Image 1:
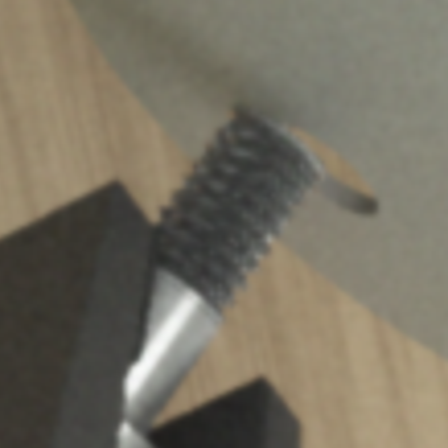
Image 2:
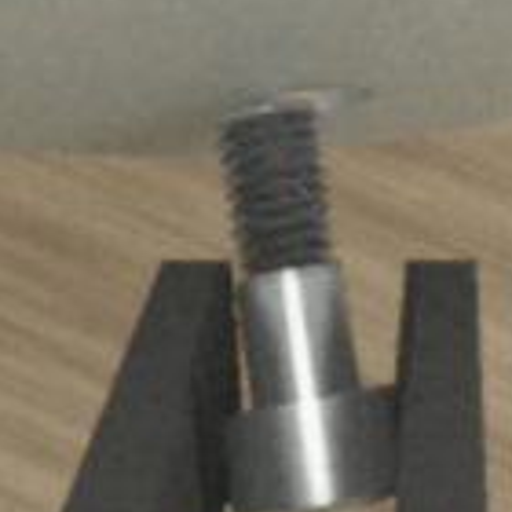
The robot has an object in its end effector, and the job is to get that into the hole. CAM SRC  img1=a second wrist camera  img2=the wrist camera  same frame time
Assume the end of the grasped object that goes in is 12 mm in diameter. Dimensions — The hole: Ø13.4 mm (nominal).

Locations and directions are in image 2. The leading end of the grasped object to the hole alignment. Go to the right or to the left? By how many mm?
Right, 5 mm
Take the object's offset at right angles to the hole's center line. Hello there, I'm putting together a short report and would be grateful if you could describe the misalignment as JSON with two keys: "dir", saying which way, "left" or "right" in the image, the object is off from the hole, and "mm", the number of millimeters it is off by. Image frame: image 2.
{"dir": "left", "mm": 5}
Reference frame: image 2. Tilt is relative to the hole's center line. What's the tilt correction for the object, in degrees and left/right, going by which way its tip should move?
6.0° right
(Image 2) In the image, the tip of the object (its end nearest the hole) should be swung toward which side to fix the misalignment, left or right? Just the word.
right
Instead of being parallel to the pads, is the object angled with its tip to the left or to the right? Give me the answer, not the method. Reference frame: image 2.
Left
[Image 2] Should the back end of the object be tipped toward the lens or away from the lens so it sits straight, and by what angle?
Toward the lens, 3.7°
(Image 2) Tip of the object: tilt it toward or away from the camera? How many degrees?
Away, 3.7°
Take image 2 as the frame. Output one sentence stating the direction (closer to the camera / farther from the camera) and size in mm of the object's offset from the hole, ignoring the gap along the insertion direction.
The object is 2 mm farther from the camera.
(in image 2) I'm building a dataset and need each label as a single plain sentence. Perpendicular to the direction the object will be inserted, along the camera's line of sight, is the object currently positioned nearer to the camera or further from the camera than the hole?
It is positioned further from the camera.
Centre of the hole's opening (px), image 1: (323, 170)
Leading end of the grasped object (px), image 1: (281, 139)
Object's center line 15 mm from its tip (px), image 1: (191, 264)
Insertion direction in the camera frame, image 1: [0.58, -0.67, 0.46]
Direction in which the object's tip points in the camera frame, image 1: [0.57, -0.74, 0.36]
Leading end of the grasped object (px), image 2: (265, 112)
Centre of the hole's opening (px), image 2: (313, 98)
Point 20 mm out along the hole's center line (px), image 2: (322, 284)
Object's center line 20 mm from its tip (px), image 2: (292, 296)
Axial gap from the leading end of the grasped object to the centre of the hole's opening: 1 mm
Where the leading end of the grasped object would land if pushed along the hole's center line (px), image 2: (265, 104)
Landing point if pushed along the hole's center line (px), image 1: (286, 133)
